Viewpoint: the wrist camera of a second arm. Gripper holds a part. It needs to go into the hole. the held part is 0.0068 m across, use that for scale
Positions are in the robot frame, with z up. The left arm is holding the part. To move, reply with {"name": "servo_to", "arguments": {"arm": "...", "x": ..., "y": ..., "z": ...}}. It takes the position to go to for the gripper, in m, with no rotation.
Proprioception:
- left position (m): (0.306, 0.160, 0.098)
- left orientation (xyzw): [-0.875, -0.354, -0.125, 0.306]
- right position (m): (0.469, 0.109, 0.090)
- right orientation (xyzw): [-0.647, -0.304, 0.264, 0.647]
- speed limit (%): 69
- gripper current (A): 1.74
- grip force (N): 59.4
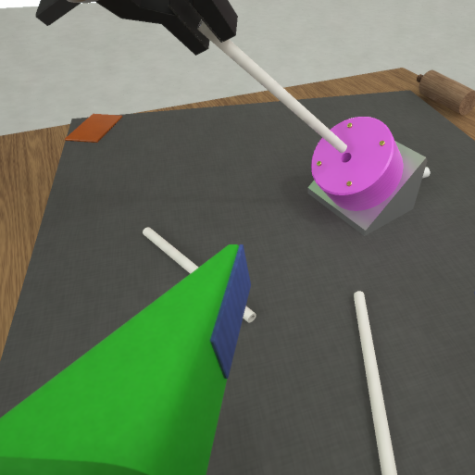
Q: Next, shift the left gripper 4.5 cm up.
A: {"name": "servo_to", "arguments": {"arm": "left", "x": 0.306, "y": 0.160, "z": 0.143}}
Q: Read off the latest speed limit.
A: 69%
